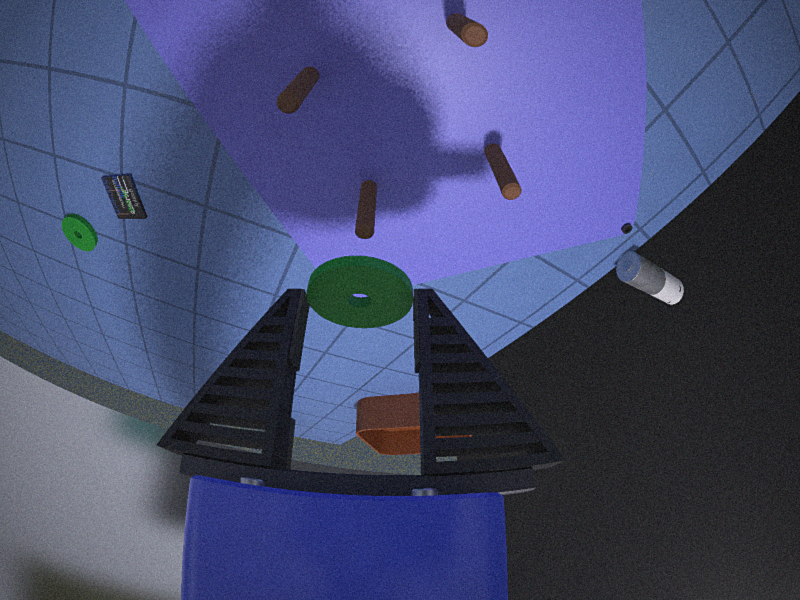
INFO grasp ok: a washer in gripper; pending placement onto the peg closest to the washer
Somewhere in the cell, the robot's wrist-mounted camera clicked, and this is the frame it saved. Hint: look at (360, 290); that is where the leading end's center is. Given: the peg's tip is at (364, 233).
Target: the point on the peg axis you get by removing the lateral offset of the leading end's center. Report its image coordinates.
(359, 284)
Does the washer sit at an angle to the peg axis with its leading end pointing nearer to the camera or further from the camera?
Nearer
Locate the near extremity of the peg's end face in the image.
(364, 228)
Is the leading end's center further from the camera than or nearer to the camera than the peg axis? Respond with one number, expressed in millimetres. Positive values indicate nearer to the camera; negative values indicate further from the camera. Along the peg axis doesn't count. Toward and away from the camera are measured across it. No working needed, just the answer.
-3.1
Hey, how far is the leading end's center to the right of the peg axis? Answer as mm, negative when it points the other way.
0.3
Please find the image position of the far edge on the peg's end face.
(363, 239)
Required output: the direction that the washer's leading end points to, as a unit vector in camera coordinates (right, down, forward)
[0.00, -0.81, 0.59]
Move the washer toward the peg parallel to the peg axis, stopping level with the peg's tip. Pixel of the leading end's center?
(364, 240)
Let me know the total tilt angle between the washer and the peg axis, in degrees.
3
